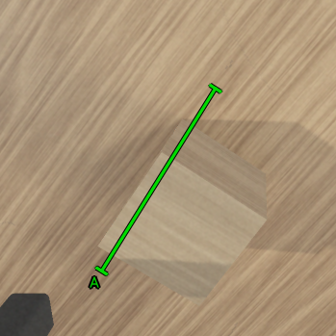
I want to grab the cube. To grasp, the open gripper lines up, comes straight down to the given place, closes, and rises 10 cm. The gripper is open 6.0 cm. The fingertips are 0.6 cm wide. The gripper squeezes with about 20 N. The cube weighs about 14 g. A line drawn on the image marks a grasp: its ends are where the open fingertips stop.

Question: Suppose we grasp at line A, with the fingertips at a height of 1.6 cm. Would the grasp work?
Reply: Yes.
